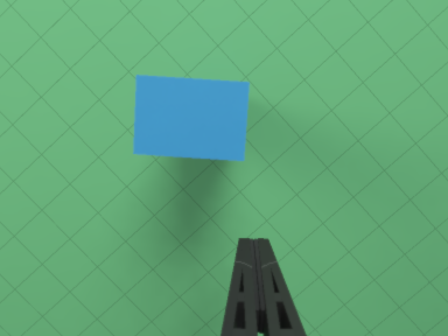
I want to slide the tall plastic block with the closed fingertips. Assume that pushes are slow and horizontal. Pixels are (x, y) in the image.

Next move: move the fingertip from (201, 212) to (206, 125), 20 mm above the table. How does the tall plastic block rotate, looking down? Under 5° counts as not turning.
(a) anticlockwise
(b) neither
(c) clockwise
b
